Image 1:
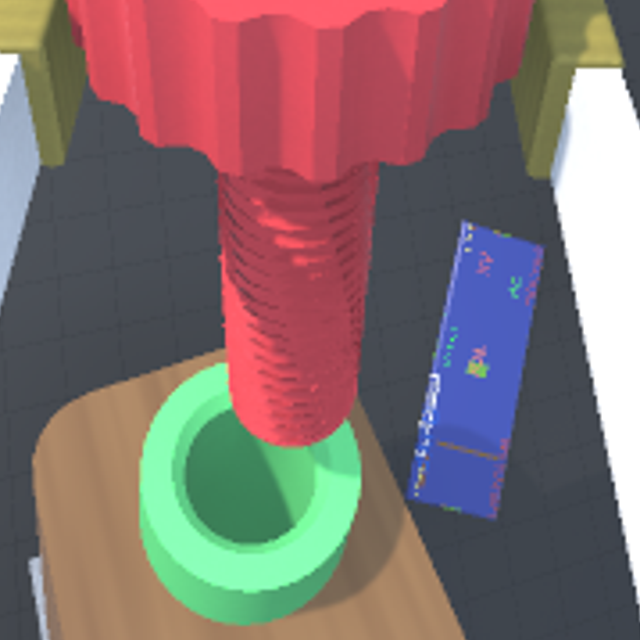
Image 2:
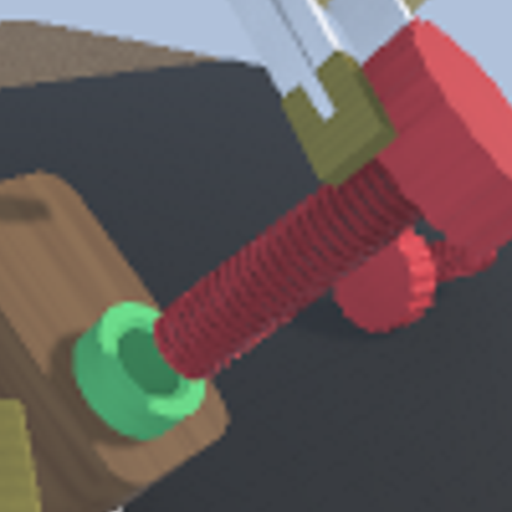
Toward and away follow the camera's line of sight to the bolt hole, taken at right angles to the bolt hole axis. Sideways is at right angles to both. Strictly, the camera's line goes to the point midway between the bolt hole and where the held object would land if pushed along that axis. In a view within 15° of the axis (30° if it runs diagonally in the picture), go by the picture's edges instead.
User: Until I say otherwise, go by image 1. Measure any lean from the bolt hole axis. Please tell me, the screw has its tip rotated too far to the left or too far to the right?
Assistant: Too far to the right.
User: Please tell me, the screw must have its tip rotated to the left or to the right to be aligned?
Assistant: To the left.
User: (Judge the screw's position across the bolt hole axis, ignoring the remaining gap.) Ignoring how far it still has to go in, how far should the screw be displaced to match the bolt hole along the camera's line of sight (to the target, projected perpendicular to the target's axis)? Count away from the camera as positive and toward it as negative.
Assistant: -6.1 mm
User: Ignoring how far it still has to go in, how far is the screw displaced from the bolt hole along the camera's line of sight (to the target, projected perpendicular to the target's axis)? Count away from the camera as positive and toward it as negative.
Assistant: +6.1 mm
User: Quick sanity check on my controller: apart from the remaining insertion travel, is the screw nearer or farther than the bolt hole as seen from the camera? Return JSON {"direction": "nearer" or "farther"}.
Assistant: {"direction": "farther"}
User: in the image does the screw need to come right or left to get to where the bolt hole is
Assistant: left
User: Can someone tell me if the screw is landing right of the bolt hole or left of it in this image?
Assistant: It's landing right of it.
